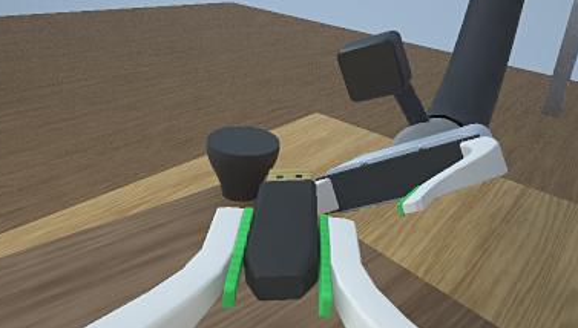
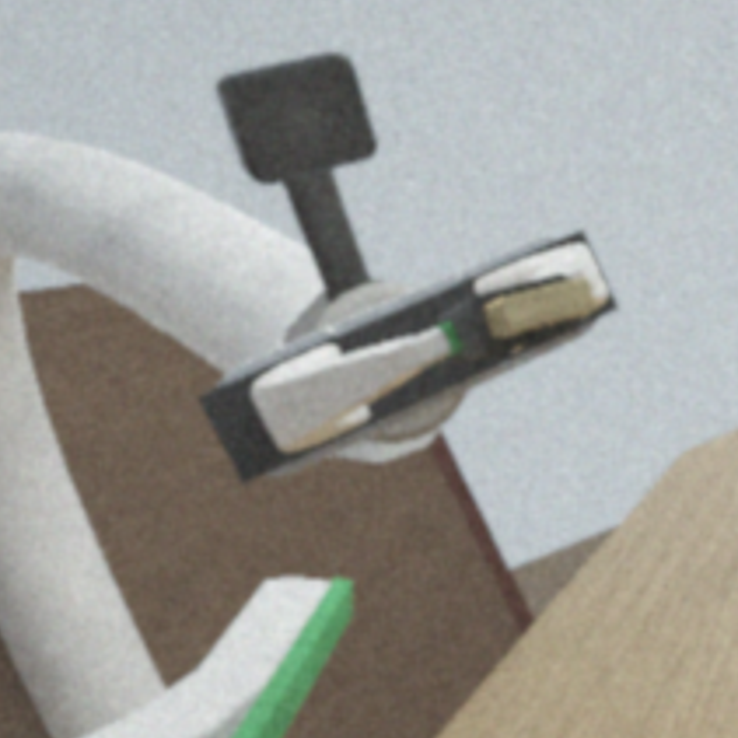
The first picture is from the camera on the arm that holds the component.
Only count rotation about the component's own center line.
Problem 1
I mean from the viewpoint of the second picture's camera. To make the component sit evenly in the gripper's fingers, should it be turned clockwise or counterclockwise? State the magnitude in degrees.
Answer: 9° counterclockwise
